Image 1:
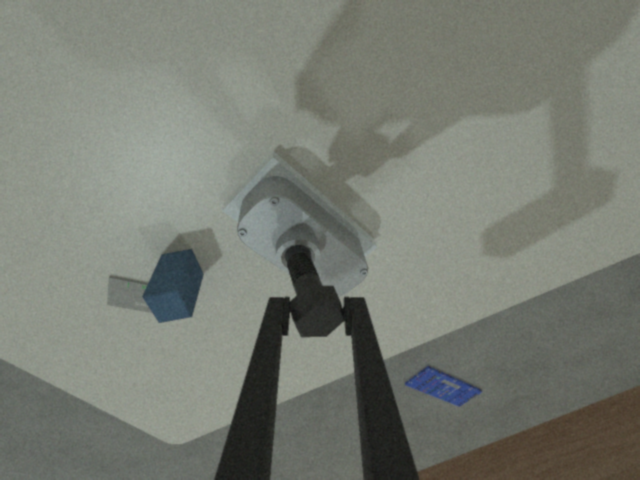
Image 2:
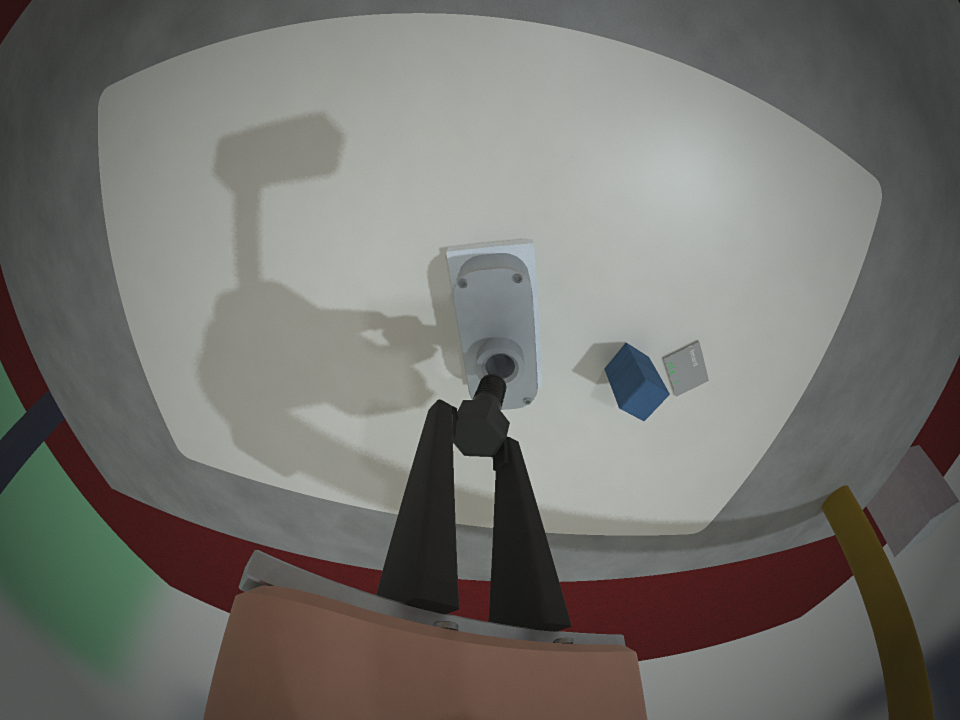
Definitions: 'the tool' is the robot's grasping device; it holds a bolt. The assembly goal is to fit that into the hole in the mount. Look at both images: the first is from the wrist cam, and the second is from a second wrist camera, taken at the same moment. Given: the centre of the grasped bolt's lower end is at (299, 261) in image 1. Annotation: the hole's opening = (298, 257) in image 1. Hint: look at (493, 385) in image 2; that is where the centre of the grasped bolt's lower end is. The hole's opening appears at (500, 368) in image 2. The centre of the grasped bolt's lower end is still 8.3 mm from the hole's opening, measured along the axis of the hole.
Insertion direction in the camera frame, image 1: [-0.09, -0.58, 0.81]
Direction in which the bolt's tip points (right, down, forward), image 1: [-0.26, -0.56, 0.79]
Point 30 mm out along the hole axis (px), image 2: (498, 412)
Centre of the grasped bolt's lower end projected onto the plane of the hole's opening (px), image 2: (493, 374)
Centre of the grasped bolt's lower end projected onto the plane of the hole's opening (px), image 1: (298, 250)
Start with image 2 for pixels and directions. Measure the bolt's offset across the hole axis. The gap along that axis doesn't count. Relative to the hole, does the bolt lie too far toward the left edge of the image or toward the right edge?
It lies too far toward the left edge.
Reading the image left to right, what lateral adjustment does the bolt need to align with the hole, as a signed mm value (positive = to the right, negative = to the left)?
+3 mm
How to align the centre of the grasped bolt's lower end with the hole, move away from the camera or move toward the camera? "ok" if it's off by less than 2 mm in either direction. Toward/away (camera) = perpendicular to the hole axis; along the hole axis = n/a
Toward
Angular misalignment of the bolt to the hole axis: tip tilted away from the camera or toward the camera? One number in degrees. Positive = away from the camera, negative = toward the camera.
6
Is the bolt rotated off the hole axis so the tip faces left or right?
Right
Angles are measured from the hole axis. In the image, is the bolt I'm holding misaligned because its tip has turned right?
Yes
